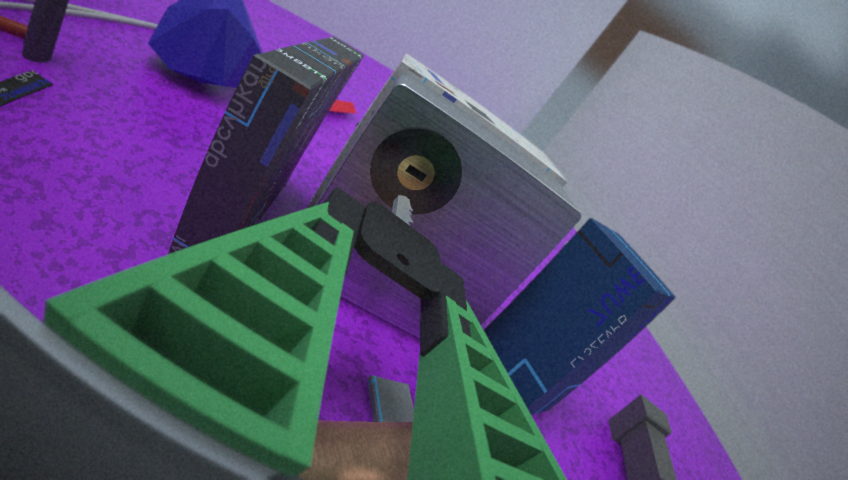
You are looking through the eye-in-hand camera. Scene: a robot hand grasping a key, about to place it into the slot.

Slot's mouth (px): [416, 173]
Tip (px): [404, 200]
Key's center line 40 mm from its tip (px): [398, 266]
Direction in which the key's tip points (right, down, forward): [0.00, -0.48, 0.88]
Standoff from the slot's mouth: 10 mm
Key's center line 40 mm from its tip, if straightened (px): [398, 266]
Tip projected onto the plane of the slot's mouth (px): [405, 188]

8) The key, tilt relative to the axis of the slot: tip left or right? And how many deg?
0 deg

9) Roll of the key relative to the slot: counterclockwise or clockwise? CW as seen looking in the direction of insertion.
Clockwise

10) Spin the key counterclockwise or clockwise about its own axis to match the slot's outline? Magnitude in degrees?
Counterclockwise, 5 deg

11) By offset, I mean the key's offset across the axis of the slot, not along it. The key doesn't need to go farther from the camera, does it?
No, it doesn't.

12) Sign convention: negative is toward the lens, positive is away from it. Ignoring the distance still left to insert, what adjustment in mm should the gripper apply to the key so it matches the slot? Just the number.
-6
